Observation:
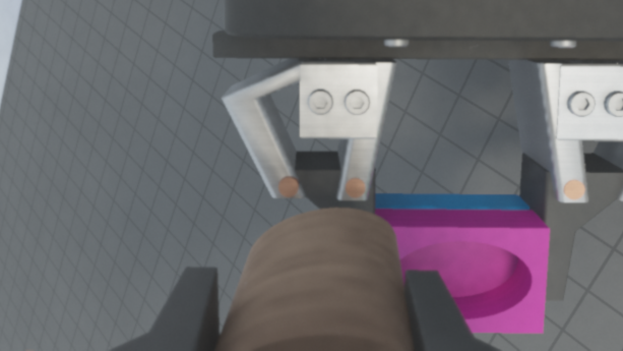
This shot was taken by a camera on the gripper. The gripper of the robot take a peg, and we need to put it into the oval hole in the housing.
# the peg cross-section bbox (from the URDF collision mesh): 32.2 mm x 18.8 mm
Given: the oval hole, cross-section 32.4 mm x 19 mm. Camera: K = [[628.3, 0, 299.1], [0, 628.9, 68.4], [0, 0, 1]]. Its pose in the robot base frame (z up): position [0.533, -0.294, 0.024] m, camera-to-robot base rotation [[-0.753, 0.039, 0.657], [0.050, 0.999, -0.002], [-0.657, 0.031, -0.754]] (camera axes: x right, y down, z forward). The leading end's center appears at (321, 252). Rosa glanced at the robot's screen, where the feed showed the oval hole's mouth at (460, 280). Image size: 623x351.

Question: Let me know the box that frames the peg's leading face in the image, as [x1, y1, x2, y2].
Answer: [247, 207, 396, 295]
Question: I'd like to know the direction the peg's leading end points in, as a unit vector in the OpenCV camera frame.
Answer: [0.08, -0.17, 0.98]
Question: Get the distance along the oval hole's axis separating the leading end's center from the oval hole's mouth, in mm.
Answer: 10.4
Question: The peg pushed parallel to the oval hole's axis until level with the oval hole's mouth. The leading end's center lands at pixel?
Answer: (320, 232)
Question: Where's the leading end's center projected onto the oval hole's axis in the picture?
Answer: (472, 304)
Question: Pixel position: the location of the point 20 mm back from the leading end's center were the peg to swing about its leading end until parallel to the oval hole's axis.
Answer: (323, 301)
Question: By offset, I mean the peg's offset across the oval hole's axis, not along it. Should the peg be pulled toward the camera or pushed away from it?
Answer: pushed
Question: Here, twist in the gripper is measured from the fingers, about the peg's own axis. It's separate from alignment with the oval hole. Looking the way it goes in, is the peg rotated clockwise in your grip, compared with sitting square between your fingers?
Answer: No
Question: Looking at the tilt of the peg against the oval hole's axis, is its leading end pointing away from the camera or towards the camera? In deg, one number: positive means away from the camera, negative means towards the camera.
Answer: 0
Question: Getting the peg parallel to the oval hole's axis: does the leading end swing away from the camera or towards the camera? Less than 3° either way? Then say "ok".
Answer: ok
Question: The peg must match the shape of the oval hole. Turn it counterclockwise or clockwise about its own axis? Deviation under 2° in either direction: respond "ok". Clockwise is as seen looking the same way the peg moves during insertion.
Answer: clockwise
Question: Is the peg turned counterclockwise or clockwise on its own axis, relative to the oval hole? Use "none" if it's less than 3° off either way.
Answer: counterclockwise
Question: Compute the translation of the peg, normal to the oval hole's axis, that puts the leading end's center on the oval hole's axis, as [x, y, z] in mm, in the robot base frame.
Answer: [-22.9, 12.9, -21.6]
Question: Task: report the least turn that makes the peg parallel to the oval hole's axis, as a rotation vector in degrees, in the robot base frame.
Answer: [0, -4, 1]
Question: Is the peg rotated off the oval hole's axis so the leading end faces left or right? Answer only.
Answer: right
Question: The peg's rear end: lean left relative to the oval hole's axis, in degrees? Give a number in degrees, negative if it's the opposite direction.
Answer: 4
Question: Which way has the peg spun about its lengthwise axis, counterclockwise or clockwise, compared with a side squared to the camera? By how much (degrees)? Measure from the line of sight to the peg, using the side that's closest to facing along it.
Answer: 21° counterclockwise
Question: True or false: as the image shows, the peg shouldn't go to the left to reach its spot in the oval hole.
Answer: True
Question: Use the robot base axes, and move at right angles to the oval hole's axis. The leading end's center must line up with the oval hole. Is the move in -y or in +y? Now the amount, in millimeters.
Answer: 12.9 mm +y
